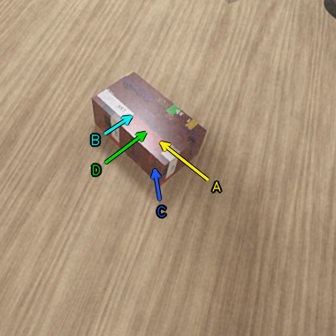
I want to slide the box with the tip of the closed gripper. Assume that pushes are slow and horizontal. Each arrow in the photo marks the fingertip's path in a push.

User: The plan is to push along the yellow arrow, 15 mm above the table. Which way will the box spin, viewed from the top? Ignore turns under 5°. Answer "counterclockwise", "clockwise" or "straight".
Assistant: straight
